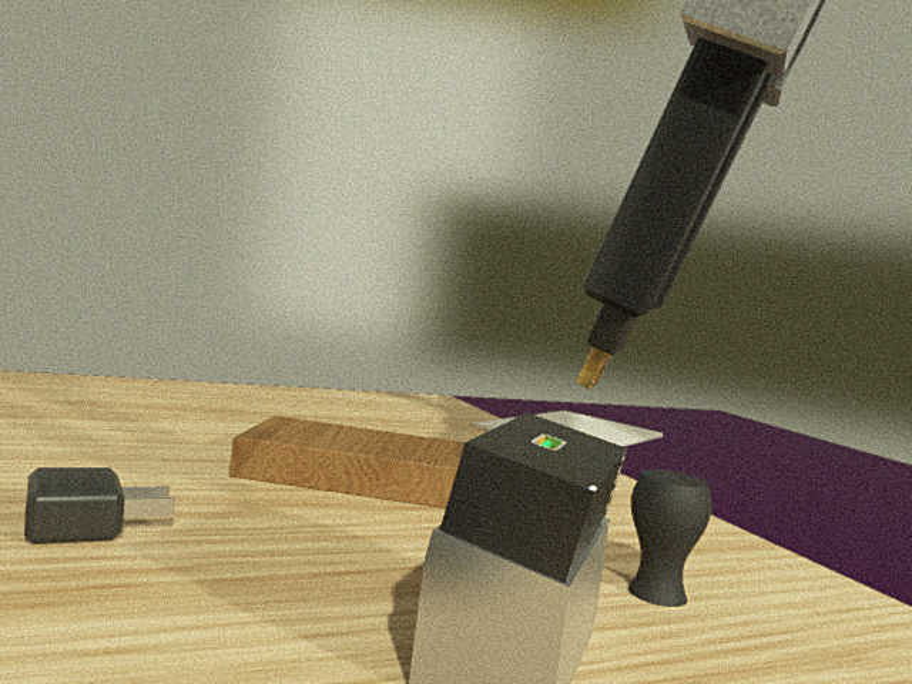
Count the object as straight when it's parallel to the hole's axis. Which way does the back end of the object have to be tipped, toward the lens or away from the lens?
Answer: Away from the lens
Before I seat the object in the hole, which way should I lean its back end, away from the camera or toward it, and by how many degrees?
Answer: Away from the camera, by 5 degrees.
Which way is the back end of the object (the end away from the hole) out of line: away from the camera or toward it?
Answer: Toward it
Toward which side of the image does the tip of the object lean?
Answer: Left
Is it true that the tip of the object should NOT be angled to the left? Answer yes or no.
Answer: yes
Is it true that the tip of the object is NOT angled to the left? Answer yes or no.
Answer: no
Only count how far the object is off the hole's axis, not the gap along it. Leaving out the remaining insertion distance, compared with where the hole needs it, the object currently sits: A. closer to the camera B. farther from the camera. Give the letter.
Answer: B
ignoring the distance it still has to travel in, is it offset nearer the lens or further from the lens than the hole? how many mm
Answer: further from the lens, 29.2 mm
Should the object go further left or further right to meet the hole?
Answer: left
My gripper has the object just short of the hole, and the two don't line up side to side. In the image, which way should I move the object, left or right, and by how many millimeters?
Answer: Left, 5.0 mm
